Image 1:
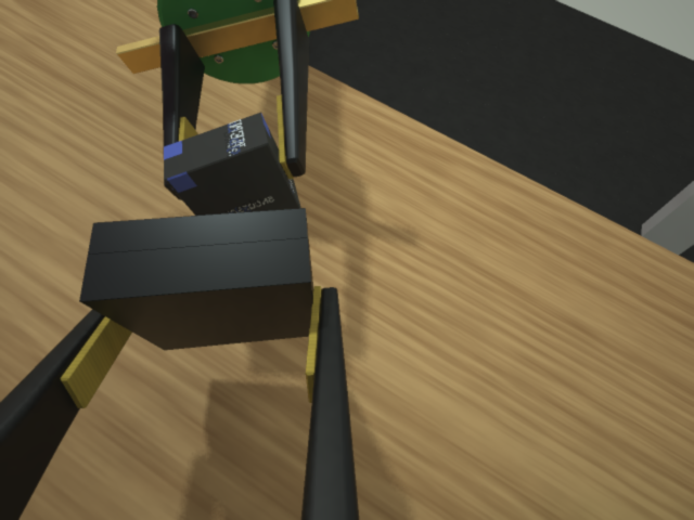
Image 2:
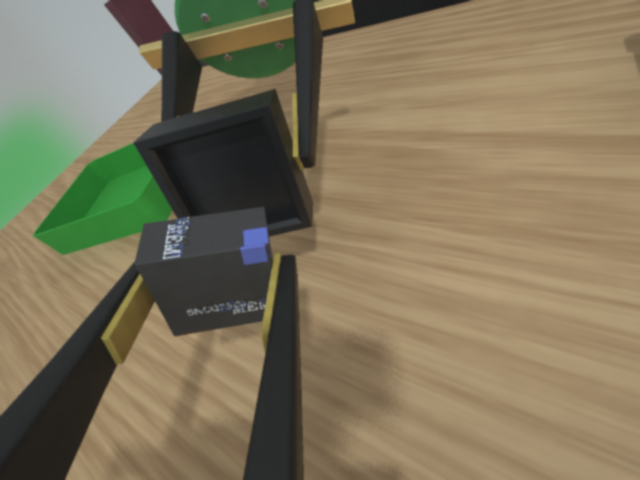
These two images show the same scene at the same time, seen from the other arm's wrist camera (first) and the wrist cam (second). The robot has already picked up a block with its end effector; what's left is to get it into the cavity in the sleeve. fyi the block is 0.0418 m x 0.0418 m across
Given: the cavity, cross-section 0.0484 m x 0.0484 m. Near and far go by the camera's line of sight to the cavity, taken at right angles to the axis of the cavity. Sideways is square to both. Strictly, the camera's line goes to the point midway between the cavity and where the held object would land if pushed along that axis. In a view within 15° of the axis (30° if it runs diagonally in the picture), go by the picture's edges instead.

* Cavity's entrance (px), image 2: [228, 188]
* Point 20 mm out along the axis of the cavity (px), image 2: [218, 211]
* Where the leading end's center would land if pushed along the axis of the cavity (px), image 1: [239, 269]
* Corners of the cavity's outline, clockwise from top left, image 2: [152, 152], [260, 122], [296, 220], [202, 242]
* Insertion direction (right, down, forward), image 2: [0.00, -0.57, 0.82]
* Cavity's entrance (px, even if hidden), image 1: [225, 257]
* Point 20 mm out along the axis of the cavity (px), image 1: [226, 209]
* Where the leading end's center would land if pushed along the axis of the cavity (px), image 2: [233, 211]
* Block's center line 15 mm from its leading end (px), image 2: [217, 283]
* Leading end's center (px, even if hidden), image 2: [217, 254]
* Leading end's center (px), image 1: [239, 197]

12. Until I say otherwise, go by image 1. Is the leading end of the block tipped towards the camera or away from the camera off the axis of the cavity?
Towards

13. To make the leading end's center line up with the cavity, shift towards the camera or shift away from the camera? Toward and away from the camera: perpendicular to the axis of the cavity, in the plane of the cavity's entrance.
Towards

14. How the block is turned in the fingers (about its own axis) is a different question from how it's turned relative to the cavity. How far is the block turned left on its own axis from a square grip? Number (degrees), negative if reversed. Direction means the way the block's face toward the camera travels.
+1

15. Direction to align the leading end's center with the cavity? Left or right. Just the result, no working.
Left
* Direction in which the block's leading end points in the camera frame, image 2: [-0.19, -0.67, 0.72]

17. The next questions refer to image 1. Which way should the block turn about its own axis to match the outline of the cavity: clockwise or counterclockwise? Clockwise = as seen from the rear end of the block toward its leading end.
Counterclockwise

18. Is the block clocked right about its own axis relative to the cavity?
No
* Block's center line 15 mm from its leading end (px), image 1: [236, 172]
